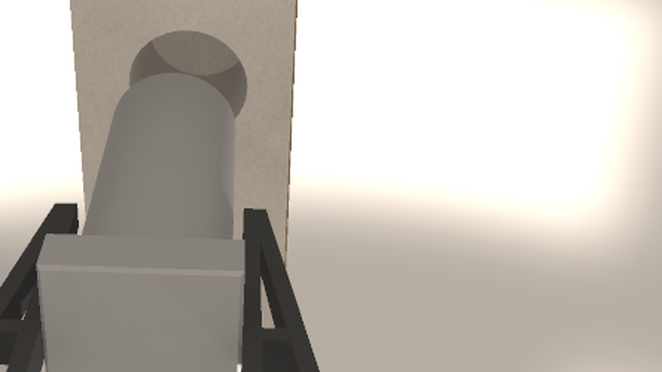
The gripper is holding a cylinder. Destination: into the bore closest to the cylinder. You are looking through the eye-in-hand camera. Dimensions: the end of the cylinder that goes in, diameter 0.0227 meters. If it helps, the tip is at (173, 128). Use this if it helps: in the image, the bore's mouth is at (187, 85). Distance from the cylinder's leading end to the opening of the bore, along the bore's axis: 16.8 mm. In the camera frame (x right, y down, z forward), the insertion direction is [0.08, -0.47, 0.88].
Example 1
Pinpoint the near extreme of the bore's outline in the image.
(200, 32)
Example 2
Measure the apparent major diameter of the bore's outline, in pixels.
119
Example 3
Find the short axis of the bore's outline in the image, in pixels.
105
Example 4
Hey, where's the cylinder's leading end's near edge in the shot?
(186, 74)
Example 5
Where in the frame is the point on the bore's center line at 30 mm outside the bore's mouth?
(170, 162)
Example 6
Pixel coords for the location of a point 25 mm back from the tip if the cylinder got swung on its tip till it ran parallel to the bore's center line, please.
(156, 203)
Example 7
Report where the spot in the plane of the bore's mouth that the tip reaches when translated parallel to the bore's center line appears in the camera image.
(183, 88)
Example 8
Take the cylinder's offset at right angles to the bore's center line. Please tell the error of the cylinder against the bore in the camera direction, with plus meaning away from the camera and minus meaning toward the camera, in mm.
+0.8 mm
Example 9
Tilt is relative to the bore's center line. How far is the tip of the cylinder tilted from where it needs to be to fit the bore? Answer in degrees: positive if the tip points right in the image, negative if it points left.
-2°
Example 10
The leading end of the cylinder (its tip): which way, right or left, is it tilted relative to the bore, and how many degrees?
Left, 2°
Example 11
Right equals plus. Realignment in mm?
0.8 mm
